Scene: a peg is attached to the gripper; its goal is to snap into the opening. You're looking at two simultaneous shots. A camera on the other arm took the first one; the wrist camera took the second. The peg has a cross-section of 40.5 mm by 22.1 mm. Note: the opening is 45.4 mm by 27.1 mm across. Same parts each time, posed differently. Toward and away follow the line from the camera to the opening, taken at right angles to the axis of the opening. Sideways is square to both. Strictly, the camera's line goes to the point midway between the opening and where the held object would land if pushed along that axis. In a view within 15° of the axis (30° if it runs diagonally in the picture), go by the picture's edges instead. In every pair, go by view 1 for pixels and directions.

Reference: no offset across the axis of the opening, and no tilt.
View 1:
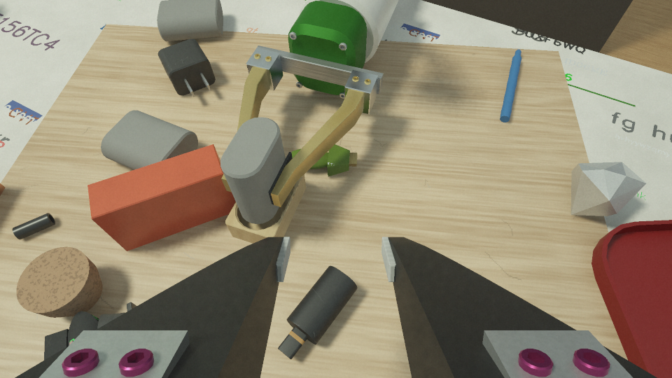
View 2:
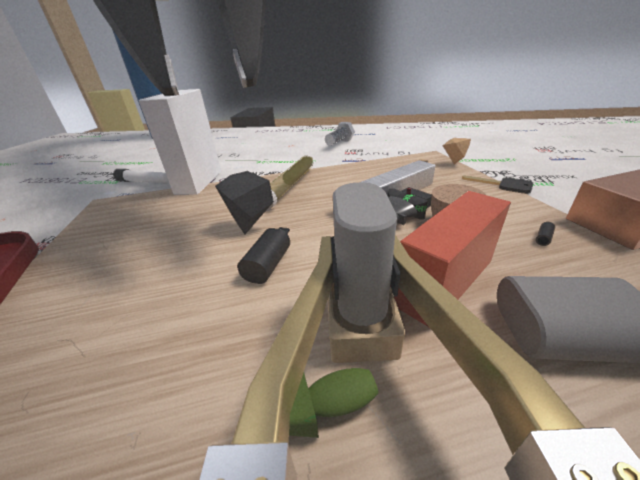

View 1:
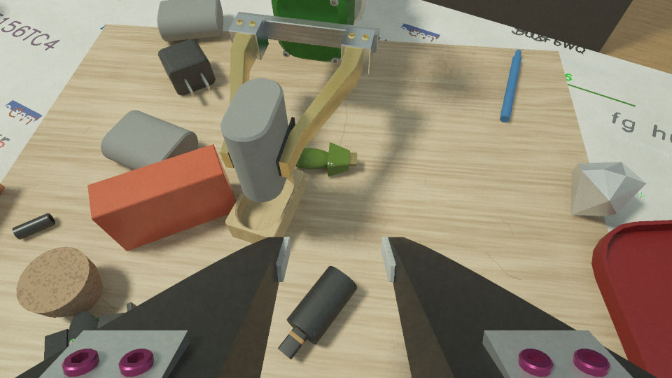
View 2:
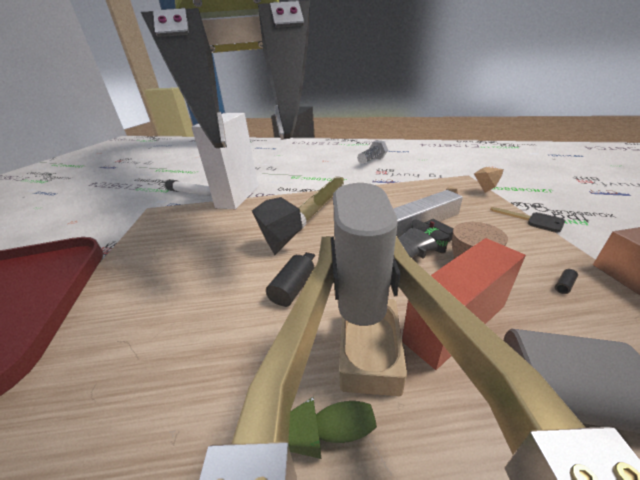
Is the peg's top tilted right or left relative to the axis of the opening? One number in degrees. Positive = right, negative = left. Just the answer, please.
0.7

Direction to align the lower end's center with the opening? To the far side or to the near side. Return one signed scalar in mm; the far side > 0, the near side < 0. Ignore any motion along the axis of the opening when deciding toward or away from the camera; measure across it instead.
3.8
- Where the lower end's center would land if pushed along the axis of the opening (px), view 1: (275, 198)

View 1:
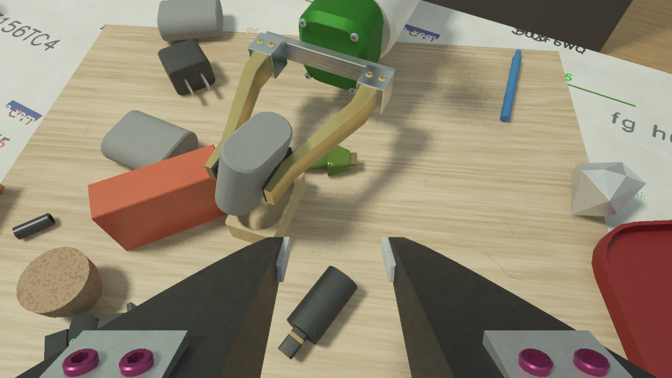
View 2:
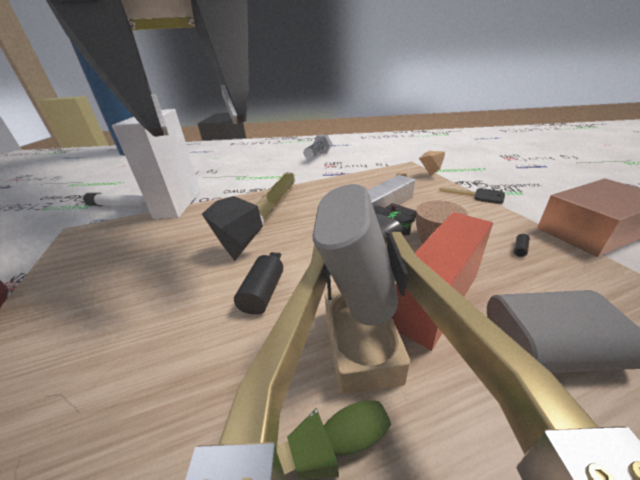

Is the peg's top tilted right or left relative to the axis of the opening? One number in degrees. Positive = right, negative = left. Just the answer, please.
15.8

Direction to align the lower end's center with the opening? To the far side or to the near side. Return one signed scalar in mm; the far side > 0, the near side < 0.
0.2
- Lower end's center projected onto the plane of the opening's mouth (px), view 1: (251, 201)
